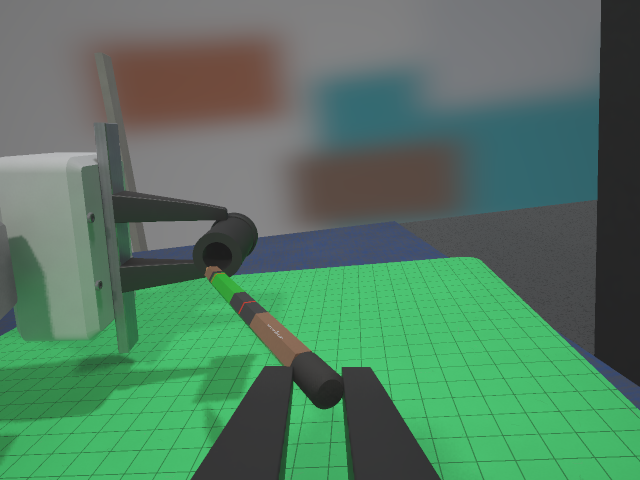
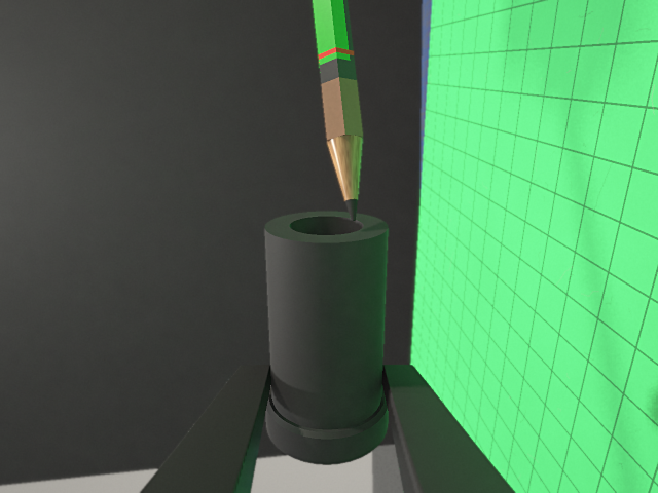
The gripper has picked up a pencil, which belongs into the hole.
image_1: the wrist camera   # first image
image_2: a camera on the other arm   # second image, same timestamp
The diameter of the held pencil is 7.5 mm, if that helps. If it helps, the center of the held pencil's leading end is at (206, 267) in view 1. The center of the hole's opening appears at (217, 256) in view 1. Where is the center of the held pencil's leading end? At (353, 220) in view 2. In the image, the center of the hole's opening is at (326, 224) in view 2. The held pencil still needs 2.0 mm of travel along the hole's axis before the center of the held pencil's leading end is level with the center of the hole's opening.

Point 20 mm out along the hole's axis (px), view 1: (206, 269)
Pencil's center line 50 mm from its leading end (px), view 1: (231, 292)
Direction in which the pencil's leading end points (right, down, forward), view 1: [-0.41, -0.11, 0.91]
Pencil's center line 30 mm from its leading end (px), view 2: (336, 63)
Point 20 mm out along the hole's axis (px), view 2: (326, 115)
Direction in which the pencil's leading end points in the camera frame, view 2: [0.10, 0.99, -0.13]
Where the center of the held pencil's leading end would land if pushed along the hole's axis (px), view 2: (353, 231)
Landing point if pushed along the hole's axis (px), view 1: (208, 266)
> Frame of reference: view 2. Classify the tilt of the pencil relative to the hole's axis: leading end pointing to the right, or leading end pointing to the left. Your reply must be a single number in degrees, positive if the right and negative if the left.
+6
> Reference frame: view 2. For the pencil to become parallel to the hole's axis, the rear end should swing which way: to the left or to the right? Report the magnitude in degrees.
Right, 6°
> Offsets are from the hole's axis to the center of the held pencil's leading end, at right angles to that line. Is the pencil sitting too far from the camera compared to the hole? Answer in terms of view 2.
No
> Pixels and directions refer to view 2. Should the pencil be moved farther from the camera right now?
Yes
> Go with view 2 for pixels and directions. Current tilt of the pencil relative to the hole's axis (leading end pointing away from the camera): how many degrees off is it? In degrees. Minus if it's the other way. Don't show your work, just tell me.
-24
